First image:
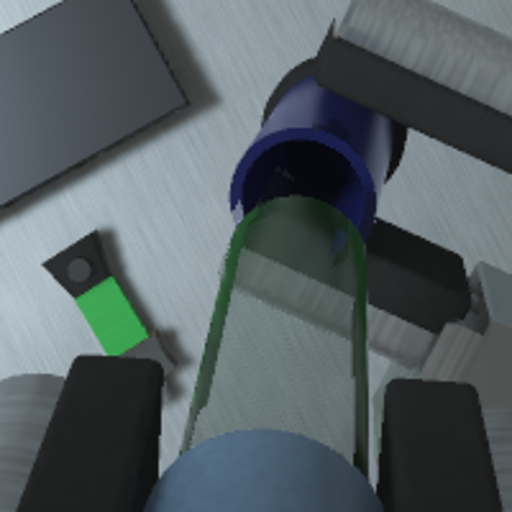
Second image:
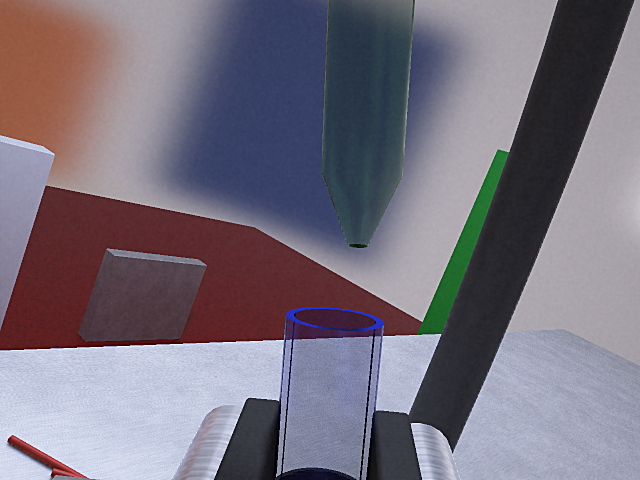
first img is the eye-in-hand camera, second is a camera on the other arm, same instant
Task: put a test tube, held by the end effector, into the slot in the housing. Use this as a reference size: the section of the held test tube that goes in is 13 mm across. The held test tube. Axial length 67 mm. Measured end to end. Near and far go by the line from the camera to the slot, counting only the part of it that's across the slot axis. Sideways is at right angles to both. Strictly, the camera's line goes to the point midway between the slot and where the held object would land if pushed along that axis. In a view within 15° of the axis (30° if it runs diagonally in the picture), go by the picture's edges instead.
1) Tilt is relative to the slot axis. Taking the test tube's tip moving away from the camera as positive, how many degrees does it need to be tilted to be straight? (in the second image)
-7°

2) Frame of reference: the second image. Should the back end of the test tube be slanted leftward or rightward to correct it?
It should be slanted rightward.

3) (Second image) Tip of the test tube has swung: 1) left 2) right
2

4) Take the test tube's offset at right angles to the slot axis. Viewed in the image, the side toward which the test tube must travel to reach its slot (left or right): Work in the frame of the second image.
Left

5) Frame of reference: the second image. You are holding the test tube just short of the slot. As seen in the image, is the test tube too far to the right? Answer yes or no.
Yes

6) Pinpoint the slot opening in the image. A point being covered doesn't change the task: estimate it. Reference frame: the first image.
(302, 200)

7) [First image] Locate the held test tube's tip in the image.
(302, 214)

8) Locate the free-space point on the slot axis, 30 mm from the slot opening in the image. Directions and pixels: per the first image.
(258, 297)

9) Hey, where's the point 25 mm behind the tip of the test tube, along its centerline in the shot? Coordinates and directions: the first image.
(289, 329)

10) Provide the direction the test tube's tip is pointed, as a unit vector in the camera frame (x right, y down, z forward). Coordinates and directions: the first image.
[0.06, -0.19, 0.98]

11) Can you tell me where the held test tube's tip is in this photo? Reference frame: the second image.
(357, 245)

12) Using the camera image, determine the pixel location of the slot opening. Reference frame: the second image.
(334, 318)

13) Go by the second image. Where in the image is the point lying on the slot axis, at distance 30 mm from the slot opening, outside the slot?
(350, 136)

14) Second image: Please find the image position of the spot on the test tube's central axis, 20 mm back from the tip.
(364, 120)

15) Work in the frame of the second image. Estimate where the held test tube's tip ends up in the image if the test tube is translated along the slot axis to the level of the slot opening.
(351, 320)

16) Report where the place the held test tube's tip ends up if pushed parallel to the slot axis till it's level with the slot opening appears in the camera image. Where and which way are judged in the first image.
(317, 181)
